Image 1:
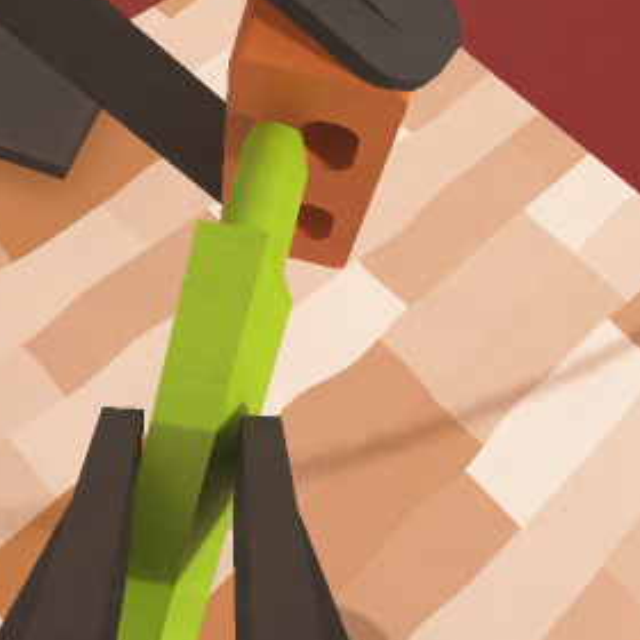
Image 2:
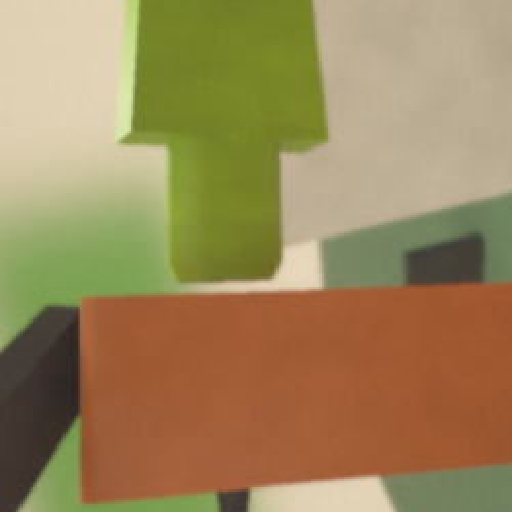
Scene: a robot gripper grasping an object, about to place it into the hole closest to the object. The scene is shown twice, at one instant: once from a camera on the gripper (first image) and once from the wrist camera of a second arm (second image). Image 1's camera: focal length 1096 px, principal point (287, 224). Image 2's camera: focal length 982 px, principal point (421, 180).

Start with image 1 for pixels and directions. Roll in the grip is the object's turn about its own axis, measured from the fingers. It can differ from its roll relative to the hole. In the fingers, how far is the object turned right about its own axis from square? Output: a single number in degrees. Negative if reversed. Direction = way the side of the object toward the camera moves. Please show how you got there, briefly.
Across its leading end, its midline runs from (256, 140) to (304, 147)
Square in the fingers, that would run from (256, 137) to (304, 149)
So it's rolled about 12° left
Answer: -12
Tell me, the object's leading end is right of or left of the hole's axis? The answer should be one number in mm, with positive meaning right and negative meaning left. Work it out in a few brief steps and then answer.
Leading end at (280, 143), hole at (327, 147)
Gap along the axis ≈ 1.8 mm
Pushed straight in, it lands at (283, 132)
Its miss has a component of 45.9 px left
Scale that way ≈ 7.21 px/mm
Offset = 45.9 / 7.21 = 6.4 mm
Answer: -6.4
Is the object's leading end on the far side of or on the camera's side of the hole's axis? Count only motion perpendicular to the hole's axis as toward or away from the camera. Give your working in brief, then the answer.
Image 1: leading end at (280, 143), hole at (327, 147)
Image 2: leading end at (226, 280), hole at (230, 296)
Let g be the gap along the axis, d the offset away from image 1's camera, and s the offset to the right in image 1
s ≈ -6.4 mm
In image 1 it looks 1.0 mm out along the axis: 0.9 g + 0.43 d + 0.01 s = 1.0
In image 2 it looks -0.4 mm across the axis (right is positive): 0.99 d - 0.11 s = -0.4
Solving: g = 1.7 mm, d = -1.1 mm
Answer: camera's side
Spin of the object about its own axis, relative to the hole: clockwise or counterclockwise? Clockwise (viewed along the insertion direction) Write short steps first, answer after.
Across its leading end, its midline runs from (256, 140) to (304, 147)
Matched to the hole, that would run from (256, 138) to (304, 149)
So it's rolled about 11° counterclockwise
Answer: counterclockwise
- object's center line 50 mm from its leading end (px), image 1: (185, 506)
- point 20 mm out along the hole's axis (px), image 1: (294, 280)
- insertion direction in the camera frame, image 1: [0.23, -0.91, 0.36]
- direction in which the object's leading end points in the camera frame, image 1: [0.23, -0.90, 0.36]
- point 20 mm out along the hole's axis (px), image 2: (227, 150)
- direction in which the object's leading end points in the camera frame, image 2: [0.05, 0.99, -0.14]
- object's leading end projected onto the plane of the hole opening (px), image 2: (226, 294)
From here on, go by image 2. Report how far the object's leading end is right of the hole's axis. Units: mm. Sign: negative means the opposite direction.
-0.5
